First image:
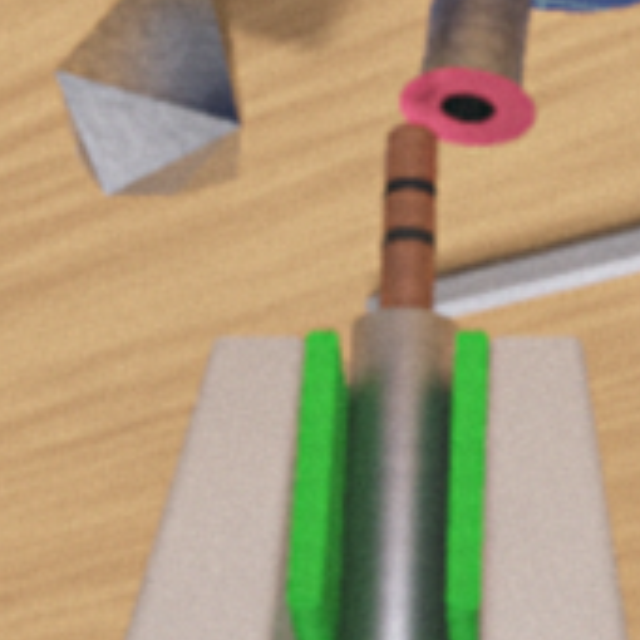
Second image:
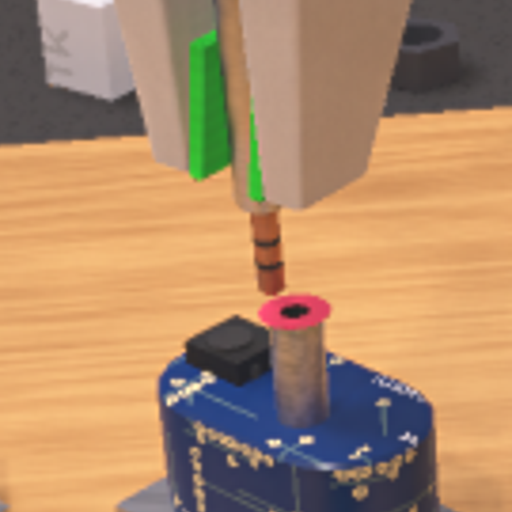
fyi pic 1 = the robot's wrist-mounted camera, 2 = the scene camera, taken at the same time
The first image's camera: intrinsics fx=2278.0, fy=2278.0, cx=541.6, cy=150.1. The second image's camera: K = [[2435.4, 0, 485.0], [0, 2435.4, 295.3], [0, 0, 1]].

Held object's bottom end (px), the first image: (412, 130)
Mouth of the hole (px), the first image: (467, 108)
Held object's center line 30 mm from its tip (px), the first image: (397, 577)
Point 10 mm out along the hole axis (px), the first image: (450, 237)
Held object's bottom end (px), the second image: (272, 290)
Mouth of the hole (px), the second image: (294, 311)
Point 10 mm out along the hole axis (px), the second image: (288, 240)
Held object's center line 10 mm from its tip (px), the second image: (265, 224)
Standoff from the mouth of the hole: 2 mm
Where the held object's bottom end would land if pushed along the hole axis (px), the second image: (273, 305)
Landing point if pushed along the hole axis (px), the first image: (416, 103)
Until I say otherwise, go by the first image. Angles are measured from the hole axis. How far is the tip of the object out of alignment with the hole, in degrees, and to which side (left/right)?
6 degrees, left
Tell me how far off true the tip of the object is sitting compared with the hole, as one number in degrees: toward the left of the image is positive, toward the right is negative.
6°
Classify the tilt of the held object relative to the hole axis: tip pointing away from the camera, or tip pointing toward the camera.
Toward
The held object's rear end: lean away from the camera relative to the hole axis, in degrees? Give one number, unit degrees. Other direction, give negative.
6
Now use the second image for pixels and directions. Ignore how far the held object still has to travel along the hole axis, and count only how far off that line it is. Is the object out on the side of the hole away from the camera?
Yes
